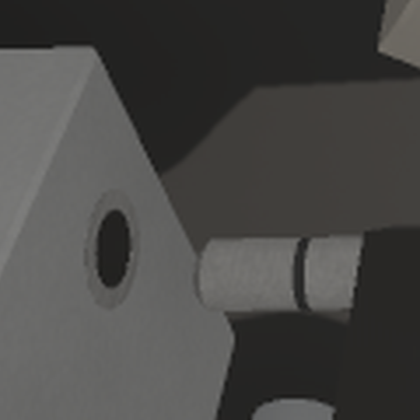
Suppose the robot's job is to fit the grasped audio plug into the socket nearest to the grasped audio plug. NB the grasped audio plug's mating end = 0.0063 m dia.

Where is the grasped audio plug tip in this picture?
[202, 275]

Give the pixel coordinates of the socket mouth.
[113, 248]

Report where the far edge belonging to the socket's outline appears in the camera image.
[130, 248]

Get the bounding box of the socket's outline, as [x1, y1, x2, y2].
[94, 208, 130, 288]

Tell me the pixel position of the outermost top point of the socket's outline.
[115, 208]

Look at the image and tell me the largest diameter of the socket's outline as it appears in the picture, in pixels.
80 px

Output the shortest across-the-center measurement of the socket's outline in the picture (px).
35 px

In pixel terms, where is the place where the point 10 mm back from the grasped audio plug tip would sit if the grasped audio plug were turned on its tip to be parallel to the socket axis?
[313, 273]

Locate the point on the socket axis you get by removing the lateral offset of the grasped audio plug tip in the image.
[198, 247]

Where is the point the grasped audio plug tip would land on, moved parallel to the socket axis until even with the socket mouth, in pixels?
[117, 277]
